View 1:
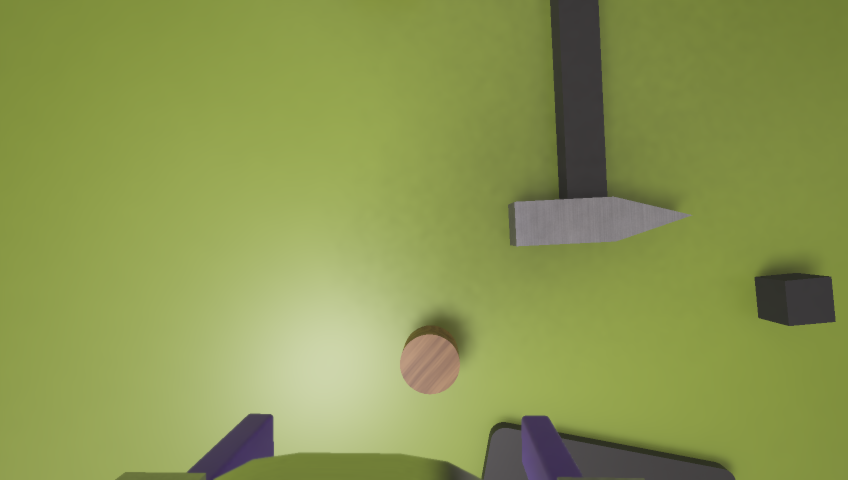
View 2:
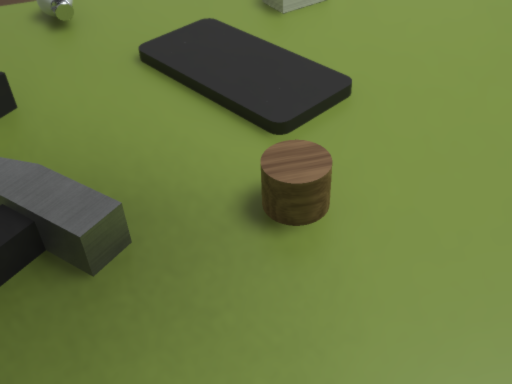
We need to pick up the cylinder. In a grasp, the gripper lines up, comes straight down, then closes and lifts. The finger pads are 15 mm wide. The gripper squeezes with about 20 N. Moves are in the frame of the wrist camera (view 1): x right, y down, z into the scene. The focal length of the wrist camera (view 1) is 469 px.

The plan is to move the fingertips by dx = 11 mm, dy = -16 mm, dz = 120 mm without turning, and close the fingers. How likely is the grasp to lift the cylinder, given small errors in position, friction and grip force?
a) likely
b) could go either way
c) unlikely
c

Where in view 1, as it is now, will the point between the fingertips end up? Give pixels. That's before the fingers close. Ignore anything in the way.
[428, 318]

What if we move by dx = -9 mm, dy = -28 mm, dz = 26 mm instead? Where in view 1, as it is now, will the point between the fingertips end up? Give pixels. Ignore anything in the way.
[375, 328]

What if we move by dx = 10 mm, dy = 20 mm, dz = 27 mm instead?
[428, 459]
